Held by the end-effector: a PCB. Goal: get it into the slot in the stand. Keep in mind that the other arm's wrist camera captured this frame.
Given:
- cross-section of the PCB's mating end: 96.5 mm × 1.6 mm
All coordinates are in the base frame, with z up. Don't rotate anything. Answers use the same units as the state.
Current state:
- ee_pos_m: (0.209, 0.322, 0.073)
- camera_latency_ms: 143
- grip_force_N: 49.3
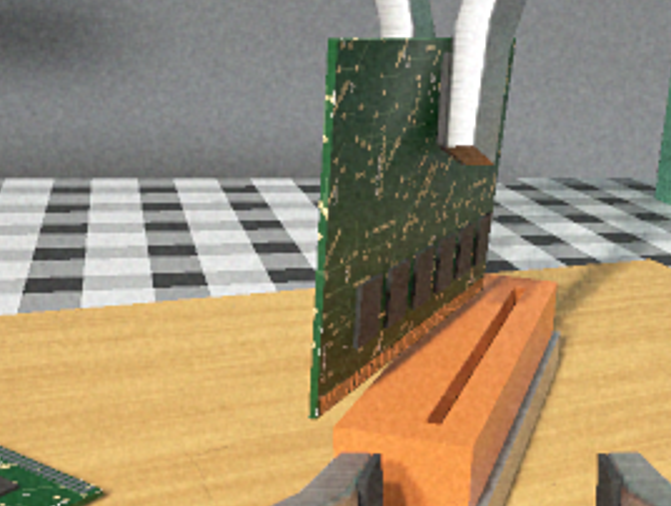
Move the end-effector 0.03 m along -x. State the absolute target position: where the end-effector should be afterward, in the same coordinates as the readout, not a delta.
(0.179, 0.322, 0.073)
